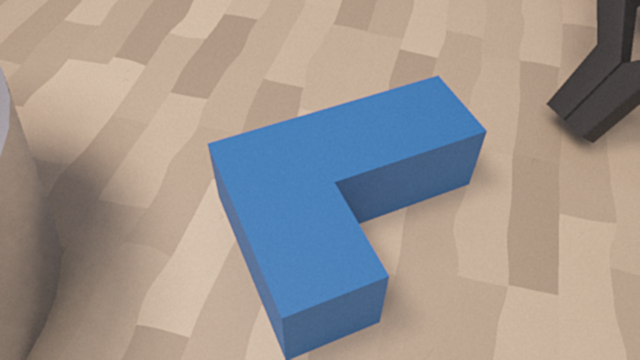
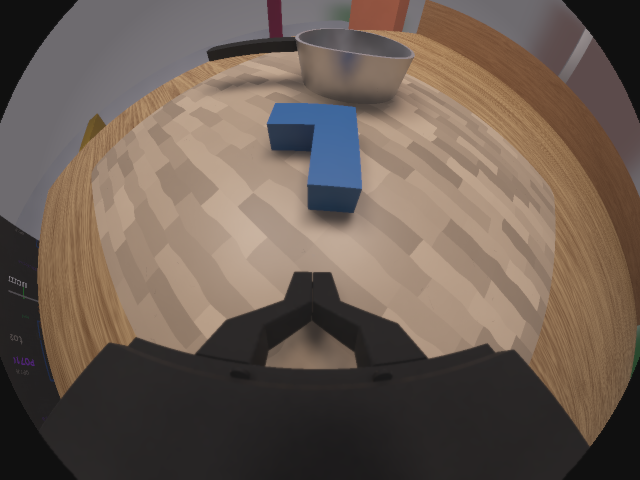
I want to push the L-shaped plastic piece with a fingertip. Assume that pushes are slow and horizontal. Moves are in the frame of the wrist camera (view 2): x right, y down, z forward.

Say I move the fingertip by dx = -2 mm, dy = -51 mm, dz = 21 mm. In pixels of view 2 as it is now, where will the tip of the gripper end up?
(310, 193)

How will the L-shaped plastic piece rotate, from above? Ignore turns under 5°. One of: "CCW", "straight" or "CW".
straight
